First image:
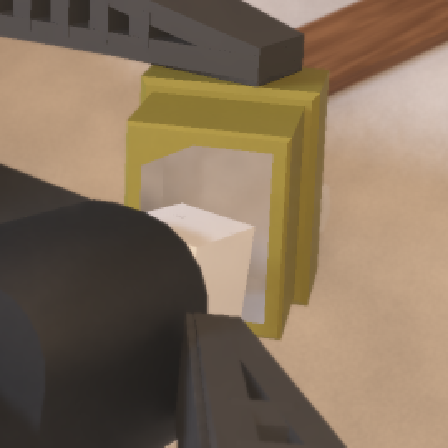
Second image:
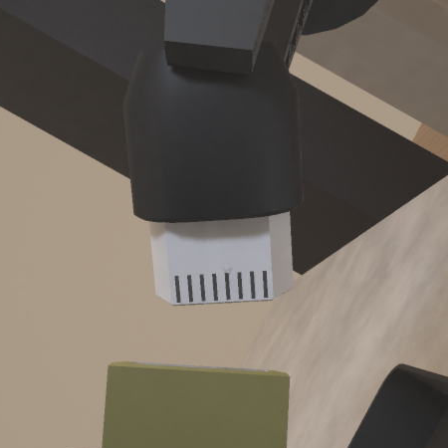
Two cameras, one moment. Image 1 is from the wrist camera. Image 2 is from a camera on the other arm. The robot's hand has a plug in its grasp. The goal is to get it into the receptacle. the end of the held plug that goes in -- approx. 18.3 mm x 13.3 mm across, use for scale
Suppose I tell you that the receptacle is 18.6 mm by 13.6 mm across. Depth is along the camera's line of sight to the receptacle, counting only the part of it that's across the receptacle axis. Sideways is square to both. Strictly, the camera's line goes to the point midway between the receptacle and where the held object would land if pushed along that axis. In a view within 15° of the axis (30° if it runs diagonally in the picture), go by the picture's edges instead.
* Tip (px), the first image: [181, 297]
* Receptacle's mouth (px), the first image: [203, 232]
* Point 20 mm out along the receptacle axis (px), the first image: [160, 313]
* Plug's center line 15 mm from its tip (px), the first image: [91, 334]
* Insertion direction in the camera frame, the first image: [0.28, -0.19, 0.94]
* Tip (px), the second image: [224, 289]
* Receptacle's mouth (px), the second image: [199, 366]
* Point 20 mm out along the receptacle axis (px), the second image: [208, 218]
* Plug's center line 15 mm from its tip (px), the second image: [216, 178]
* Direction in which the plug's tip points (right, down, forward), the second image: [0.07, 0.97, 0.23]
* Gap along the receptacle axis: 10.4 mm
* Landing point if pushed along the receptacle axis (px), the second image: [220, 368]
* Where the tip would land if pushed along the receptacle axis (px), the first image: [202, 256]
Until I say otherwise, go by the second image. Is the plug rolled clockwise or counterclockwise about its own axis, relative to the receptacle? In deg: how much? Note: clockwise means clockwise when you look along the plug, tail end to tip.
4° clockwise
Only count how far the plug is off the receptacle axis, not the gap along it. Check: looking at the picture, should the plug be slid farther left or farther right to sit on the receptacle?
Farther left
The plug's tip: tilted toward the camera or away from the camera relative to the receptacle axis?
Away
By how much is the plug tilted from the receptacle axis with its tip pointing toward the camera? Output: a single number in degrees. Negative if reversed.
-20
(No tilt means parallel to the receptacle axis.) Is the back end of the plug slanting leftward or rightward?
It slants leftward.
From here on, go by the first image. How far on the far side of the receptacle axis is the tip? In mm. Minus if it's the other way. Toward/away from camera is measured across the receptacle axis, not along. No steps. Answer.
2.5
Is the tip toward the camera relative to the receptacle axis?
No
